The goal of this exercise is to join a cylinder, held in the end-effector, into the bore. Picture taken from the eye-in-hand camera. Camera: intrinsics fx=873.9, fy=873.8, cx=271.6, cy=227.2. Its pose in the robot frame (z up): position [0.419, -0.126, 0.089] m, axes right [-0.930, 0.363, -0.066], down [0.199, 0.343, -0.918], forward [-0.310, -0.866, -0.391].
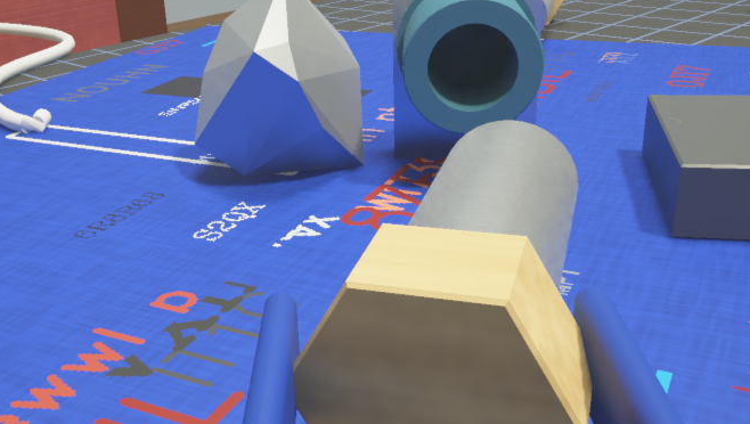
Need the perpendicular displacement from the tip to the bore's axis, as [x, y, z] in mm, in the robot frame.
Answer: [0.8, -0.5, 1.0]

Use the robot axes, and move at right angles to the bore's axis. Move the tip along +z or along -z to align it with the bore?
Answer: +z

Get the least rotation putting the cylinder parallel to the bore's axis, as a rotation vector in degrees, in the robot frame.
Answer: [1, 0, 13]

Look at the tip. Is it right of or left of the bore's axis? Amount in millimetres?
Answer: 1 mm right

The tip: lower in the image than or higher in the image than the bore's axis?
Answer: lower

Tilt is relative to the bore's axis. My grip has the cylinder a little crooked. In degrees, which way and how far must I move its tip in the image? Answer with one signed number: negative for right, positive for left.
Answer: 13°

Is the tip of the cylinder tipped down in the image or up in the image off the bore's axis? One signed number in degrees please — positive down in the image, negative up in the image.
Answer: -2

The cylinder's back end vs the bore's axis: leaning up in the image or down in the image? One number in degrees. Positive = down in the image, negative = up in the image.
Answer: 2

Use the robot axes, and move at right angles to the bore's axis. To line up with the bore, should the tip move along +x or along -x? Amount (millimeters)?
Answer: 1 mm +x

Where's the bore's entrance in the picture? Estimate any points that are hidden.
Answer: (472, 68)

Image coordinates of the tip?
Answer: (508, 183)

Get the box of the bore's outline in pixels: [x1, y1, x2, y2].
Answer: [427, 23, 518, 111]

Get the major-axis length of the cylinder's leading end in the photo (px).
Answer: 136

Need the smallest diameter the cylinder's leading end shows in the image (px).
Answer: 122

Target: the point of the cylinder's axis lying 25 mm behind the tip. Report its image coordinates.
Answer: (486, 243)

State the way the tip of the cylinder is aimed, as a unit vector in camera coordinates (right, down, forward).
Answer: [0.36, -0.40, 0.84]

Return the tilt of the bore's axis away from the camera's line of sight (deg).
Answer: 14

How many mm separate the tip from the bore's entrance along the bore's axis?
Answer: Unclear when looking along the axis: roughly 73 to 98 mm. A side view would help.

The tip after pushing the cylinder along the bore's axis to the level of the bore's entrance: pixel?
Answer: (476, 72)

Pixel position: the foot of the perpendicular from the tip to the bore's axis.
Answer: (503, 178)
